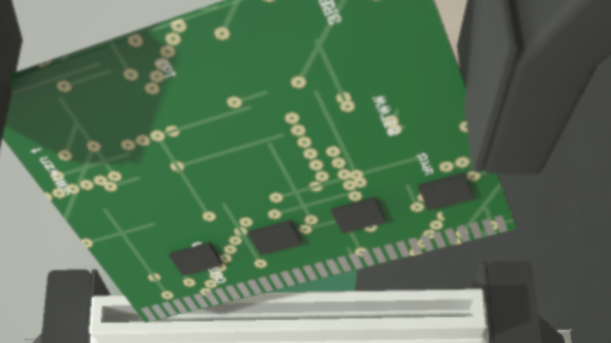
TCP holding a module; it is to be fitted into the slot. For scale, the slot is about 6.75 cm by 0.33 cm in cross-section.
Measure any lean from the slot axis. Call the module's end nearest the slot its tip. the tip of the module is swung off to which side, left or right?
right
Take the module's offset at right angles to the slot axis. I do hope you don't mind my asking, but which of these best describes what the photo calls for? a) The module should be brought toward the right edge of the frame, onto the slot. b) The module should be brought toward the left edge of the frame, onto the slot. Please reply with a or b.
b
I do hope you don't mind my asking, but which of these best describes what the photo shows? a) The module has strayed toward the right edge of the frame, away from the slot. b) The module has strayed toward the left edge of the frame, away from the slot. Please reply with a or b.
a
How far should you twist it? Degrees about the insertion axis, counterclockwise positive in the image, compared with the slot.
-3.1
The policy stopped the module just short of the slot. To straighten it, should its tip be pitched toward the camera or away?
Its tip should be pitched away from the camera.
